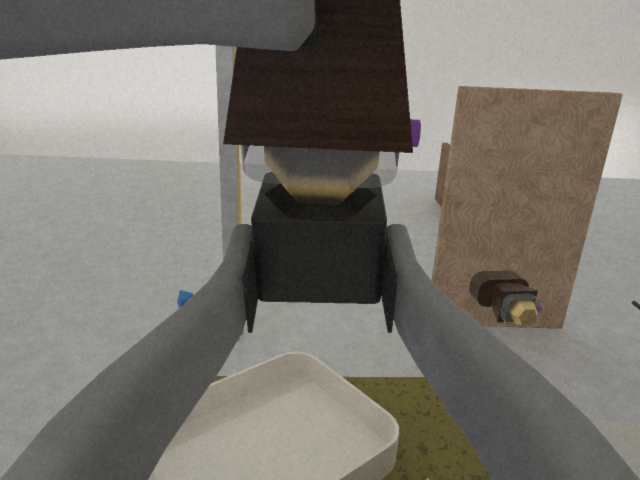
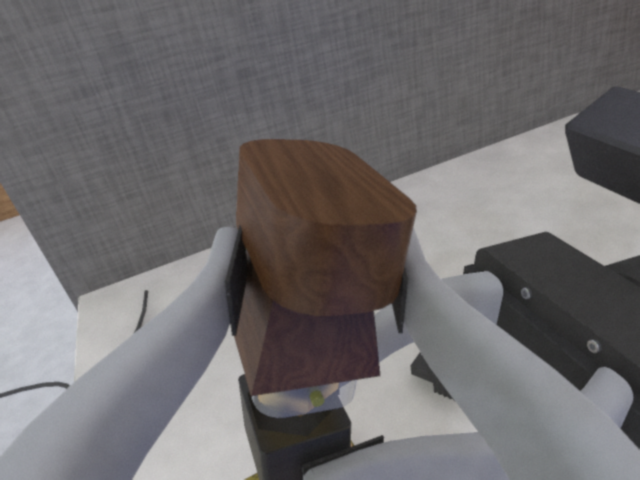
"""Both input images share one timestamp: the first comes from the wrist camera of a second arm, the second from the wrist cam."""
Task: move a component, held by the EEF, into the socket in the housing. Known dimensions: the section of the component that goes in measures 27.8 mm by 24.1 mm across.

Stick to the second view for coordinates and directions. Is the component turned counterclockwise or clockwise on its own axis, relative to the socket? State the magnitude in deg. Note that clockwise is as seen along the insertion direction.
1° clockwise
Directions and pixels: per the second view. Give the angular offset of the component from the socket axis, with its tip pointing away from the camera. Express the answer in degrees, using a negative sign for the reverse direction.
-4
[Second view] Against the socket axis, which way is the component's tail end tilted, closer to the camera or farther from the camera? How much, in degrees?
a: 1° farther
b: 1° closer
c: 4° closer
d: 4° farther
d
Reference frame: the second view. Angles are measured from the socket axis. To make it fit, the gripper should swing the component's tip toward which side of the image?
Right
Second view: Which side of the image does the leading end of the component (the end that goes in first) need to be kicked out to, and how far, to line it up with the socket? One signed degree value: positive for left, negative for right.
-8°
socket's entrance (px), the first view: x=320, y=194
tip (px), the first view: x=320, y=184
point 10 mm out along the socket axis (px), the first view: x=320, y=157
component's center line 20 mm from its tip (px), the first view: x=322, y=110
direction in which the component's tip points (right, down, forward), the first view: [-0.02, 0.76, 0.65]
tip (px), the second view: x=291, y=392
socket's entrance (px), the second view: x=291, y=399
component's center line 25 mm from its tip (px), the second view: x=299, y=327
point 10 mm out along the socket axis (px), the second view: x=290, y=376
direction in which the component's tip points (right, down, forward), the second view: [-0.12, 0.89, 0.44]
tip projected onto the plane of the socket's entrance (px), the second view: x=291, y=398
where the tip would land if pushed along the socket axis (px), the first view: x=320, y=194
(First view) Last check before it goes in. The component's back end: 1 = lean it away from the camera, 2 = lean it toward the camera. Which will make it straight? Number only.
1
